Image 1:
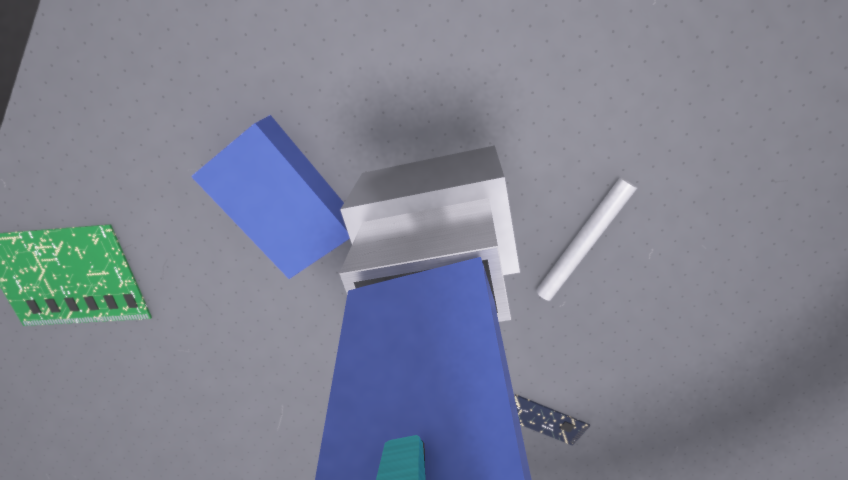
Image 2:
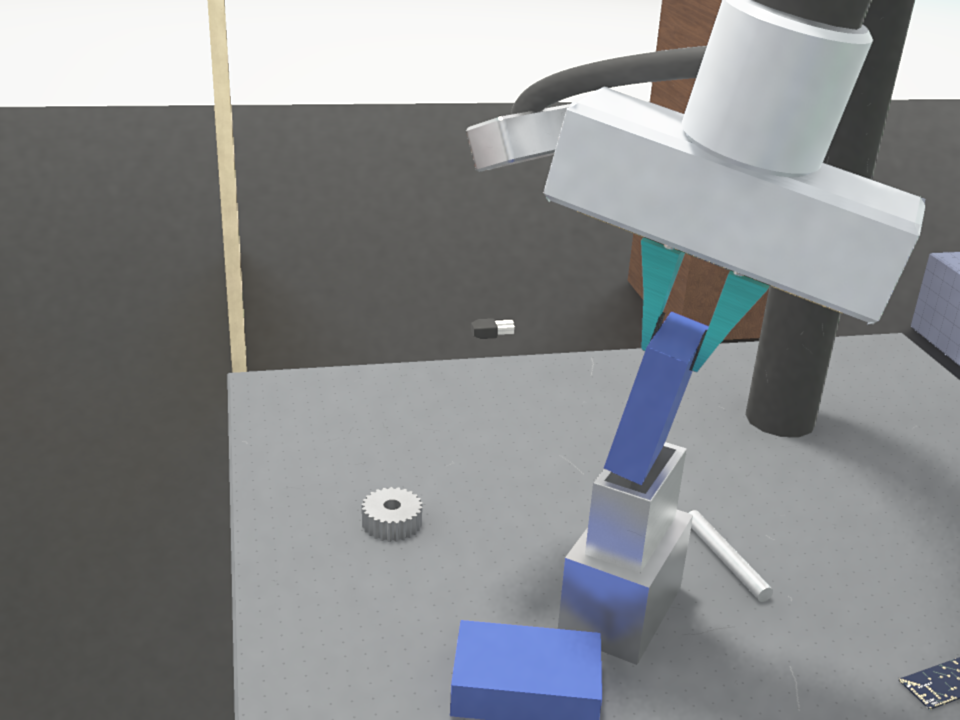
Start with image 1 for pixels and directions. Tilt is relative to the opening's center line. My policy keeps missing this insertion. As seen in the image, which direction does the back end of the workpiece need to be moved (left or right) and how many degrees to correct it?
Left, 5 degrees
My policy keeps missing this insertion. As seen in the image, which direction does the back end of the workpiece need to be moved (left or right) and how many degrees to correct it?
Left, 5 degrees
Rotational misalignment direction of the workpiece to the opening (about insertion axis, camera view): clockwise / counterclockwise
counterclockwise
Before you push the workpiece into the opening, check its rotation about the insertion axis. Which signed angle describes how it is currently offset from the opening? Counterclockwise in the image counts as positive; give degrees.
+4°
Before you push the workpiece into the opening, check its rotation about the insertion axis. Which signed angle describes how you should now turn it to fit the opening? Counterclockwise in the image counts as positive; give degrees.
-4°
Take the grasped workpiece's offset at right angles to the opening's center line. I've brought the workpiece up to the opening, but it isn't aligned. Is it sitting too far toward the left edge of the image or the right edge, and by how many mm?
The left edge, 2 mm
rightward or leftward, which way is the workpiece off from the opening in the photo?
leftward
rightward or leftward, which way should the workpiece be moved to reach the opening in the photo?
rightward
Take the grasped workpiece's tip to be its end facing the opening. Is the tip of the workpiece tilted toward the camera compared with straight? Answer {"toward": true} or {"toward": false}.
{"toward": true}
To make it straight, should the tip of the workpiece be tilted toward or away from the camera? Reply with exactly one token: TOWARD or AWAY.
AWAY
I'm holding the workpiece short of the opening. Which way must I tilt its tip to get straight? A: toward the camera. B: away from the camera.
B
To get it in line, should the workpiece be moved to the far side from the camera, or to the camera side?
To the far side from the camera, 4 mm.
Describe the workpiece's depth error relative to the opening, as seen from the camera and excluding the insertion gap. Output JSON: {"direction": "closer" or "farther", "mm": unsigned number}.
{"direction": "closer", "mm": 4}
